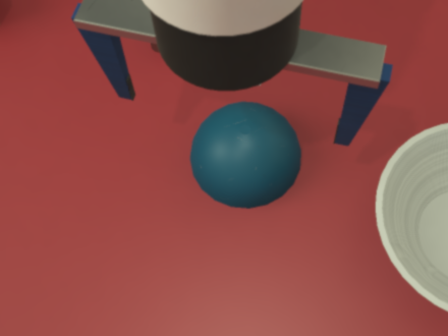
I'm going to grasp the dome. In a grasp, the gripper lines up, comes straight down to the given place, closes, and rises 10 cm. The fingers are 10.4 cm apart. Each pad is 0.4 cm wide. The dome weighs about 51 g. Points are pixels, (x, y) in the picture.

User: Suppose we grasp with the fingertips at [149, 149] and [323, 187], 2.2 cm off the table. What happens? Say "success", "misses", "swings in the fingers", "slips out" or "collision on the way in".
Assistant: slips out
